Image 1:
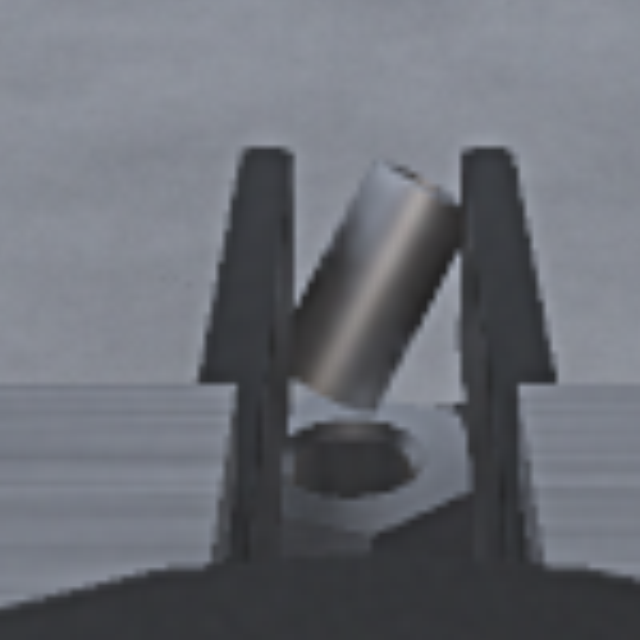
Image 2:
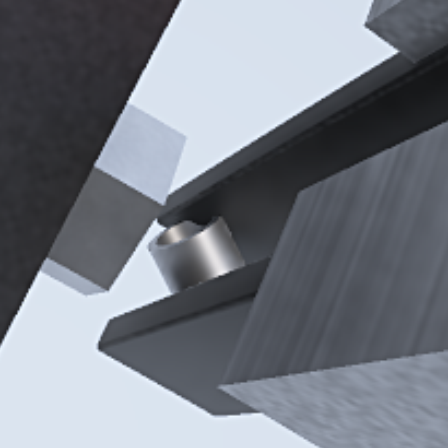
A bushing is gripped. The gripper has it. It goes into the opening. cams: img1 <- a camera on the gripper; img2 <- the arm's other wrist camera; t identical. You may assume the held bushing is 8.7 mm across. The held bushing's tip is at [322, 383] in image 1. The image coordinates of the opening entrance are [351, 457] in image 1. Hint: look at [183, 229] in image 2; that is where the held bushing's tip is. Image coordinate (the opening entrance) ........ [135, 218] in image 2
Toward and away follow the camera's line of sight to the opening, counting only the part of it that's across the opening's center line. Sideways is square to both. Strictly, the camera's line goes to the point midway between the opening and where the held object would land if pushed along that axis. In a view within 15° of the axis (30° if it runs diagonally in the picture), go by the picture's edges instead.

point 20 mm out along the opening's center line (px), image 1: [350, 203]
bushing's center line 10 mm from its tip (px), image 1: [386, 261]
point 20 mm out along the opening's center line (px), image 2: [292, 311]
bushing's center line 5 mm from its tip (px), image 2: [204, 270]
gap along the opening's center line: 5 mm
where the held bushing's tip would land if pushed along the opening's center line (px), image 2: [139, 204]
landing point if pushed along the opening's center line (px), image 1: [323, 450]
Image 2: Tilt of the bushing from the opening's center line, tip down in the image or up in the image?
up
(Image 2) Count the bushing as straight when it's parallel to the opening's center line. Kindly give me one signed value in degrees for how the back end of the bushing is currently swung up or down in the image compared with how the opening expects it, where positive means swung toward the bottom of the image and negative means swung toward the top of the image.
+32°
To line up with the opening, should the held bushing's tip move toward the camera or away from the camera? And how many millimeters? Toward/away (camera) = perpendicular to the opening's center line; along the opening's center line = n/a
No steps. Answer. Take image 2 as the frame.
2 mm toward
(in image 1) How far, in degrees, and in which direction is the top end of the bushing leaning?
28° to the right
